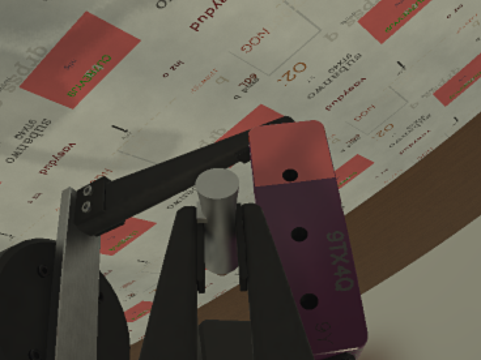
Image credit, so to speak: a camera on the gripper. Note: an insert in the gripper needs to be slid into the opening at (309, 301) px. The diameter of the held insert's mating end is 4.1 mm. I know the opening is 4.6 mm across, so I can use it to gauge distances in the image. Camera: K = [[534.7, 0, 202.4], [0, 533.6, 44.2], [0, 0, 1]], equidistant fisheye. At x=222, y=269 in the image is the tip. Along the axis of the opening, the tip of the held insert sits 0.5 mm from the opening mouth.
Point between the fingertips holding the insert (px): x=219, y=210
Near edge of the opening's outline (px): x=310, y=309
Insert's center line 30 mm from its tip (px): x=217, y=191
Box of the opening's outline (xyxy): [299, 293, 318, 309]
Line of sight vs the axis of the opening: 21 degrees
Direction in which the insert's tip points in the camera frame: [0.06, 0.86, 0.50]
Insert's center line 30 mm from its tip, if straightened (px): x=210, y=211
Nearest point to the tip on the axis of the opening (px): x=309, y=300
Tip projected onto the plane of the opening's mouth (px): x=222, y=270

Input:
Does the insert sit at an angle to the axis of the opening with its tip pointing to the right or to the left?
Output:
Left

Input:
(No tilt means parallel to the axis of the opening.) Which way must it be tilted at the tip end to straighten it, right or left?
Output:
right

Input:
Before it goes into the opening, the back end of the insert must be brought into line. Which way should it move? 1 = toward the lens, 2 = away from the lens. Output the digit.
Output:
1

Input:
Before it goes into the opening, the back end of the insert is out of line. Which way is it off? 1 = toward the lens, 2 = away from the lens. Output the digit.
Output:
2

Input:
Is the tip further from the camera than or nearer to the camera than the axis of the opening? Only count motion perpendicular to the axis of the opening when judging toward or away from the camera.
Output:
Further

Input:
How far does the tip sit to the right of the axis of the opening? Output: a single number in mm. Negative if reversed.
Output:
-21.6

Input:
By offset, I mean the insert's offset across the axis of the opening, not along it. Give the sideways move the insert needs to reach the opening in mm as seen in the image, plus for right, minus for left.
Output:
+21.6 mm
